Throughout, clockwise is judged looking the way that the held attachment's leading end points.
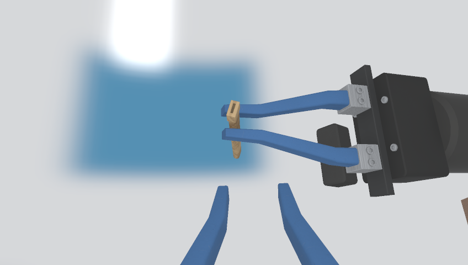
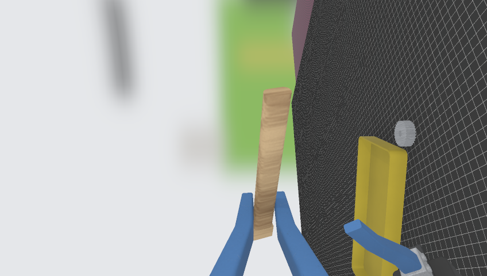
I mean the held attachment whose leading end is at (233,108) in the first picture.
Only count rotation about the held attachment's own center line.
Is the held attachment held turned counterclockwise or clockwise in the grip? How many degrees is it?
18 degrees counterclockwise
